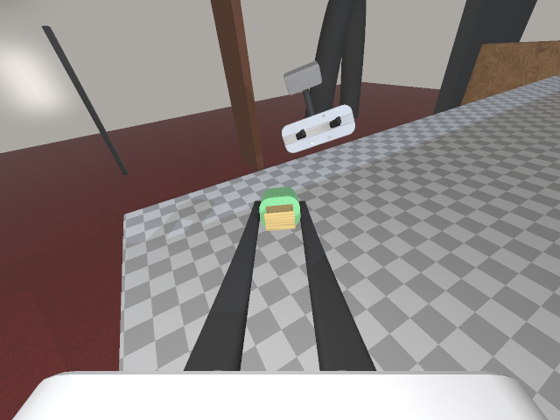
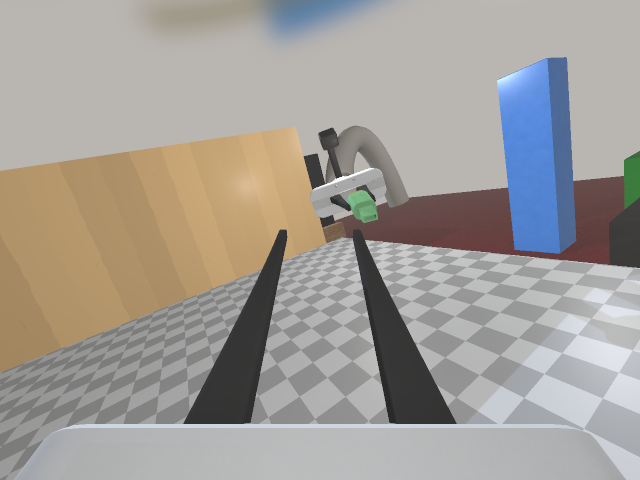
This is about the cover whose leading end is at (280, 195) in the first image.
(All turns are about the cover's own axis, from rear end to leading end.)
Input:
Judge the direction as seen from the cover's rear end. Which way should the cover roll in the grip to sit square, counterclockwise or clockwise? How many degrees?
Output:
Clockwise, 5.3°
